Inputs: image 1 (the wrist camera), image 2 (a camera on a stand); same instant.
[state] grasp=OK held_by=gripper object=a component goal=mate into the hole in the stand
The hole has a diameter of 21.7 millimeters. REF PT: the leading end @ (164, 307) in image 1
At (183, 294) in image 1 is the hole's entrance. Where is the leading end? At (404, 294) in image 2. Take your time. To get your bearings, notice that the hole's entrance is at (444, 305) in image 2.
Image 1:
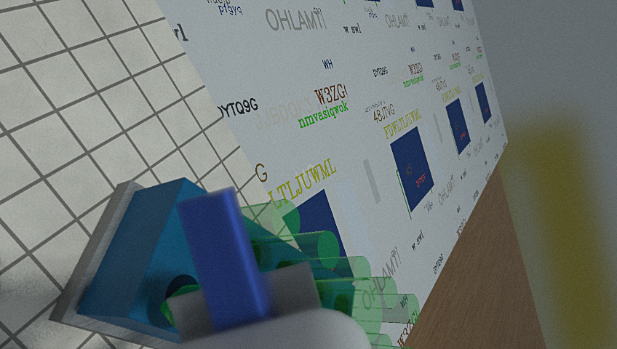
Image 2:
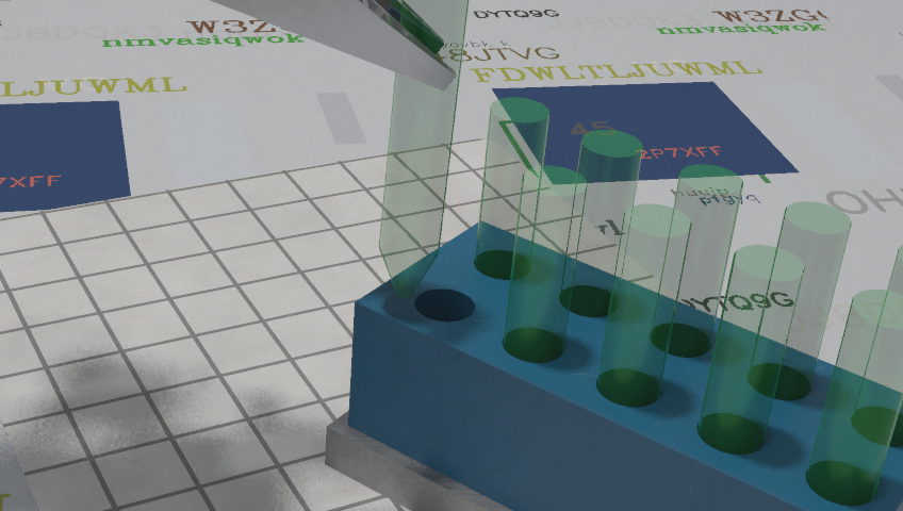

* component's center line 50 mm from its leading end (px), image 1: (232, 308)
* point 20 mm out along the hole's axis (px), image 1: (206, 295)
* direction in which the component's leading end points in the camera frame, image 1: [-0.80, 0.19, 0.57]
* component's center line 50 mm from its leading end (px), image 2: (417, 167)
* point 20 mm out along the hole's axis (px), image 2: (449, 256)
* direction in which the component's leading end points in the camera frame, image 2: [-0.11, 0.86, 0.50]
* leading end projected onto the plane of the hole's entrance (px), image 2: (403, 305)
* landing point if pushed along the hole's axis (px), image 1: (159, 307)
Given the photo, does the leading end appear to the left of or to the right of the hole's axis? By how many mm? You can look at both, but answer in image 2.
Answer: left, 14.6 mm
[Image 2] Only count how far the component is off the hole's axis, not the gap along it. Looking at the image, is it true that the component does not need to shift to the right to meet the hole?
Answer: No
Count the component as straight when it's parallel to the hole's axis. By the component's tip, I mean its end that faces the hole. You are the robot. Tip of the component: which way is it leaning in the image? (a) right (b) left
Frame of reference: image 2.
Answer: b
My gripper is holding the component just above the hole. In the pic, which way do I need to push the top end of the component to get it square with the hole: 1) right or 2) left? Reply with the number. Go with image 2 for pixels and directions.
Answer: 2
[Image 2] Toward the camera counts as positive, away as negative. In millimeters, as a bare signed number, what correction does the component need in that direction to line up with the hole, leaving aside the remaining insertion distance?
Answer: -2.3
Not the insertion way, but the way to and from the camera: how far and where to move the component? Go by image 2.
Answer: 2.3 mm farther from the camera
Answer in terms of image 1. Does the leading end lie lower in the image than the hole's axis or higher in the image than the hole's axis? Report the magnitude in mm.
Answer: lower, 6.7 mm
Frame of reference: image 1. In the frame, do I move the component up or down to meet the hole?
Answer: up
